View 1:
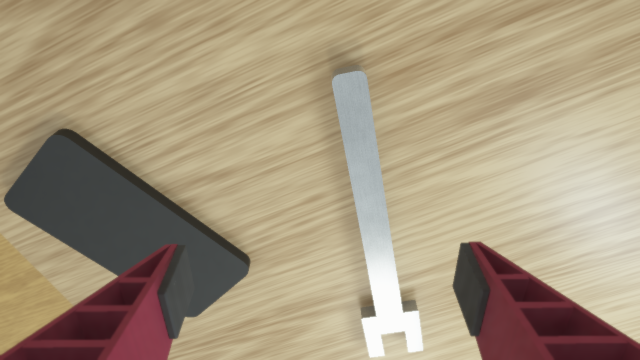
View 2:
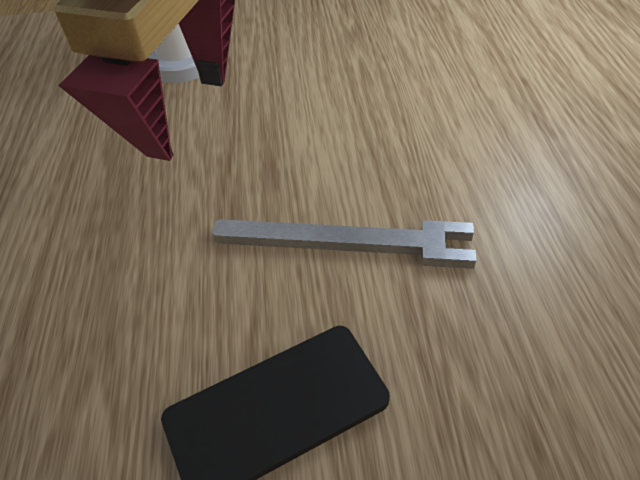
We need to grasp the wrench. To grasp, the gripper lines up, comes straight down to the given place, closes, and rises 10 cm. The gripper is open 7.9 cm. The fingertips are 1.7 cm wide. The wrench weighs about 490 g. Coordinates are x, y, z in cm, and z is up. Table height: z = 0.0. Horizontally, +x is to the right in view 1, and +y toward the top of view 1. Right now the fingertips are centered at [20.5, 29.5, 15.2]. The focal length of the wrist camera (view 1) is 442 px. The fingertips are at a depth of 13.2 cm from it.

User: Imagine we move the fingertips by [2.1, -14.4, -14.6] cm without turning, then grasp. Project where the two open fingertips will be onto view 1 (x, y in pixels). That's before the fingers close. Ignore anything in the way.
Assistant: [296, 282] and [402, 281]

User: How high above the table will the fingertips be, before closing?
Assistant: 0.6 cm

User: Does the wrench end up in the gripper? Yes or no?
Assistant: Yes

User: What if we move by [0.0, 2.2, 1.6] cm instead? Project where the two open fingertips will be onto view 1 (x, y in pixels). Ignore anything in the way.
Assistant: [160, 243] and [487, 240]

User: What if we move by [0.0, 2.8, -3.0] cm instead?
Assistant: [201, 140] and [444, 137]

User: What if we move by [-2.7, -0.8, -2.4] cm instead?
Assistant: [135, 238] and [359, 236]

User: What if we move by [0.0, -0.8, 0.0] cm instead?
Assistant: [194, 286] and [451, 284]
